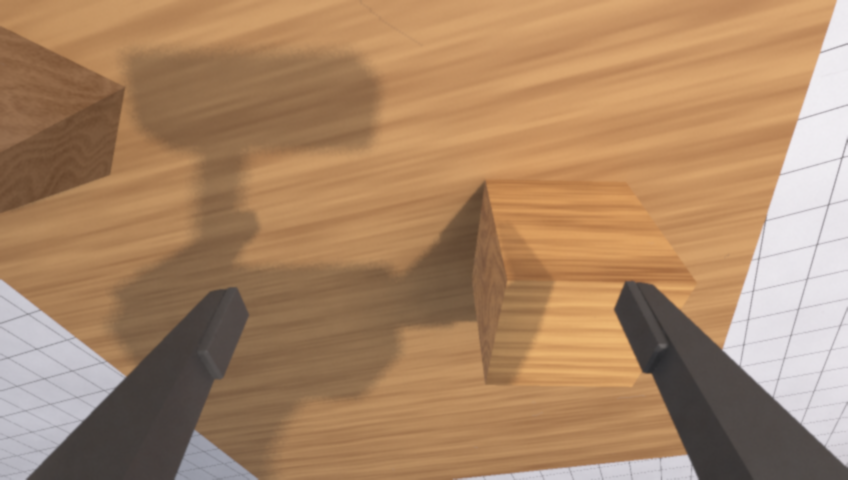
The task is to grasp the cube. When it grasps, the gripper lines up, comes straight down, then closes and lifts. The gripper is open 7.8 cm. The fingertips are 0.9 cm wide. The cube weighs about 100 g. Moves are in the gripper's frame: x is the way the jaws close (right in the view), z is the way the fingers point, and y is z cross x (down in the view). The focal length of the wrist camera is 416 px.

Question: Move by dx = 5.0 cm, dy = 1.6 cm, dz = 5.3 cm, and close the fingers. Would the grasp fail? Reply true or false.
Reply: true

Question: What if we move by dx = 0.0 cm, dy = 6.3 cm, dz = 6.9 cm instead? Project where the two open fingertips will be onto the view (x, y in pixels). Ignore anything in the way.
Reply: [340, 278] and [520, 275]

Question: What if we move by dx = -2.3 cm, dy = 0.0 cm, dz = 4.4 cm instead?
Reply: [214, 188] and [482, 183]

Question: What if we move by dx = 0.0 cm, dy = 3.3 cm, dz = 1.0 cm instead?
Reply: [291, 352] and [572, 348]
